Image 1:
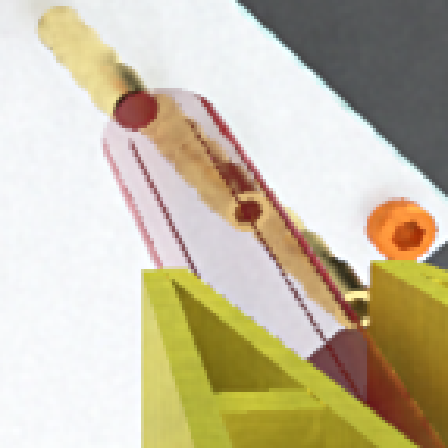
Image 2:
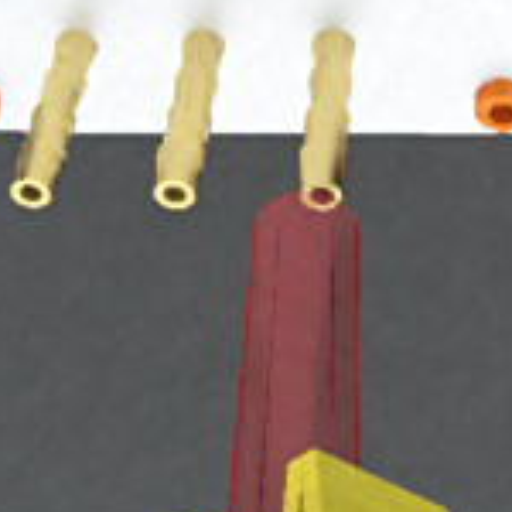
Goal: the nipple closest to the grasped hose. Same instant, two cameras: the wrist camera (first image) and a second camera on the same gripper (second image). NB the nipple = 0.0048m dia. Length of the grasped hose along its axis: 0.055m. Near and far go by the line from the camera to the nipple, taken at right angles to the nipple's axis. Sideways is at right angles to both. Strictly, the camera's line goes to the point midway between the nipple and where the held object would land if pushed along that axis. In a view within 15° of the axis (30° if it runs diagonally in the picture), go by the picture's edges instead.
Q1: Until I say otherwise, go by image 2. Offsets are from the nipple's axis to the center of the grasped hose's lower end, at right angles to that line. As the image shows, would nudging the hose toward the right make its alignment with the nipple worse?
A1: No

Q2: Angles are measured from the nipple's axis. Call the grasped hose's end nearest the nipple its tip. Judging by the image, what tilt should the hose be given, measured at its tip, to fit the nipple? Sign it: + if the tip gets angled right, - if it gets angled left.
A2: 2°

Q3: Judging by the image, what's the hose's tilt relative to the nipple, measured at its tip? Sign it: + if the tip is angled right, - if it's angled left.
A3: -2°

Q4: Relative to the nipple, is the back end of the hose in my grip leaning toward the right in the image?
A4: Yes

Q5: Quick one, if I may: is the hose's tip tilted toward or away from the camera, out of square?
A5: Away

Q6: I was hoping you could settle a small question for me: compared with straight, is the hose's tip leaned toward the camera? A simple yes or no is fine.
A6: No

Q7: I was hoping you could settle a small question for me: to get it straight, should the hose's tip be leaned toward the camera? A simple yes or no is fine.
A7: Yes
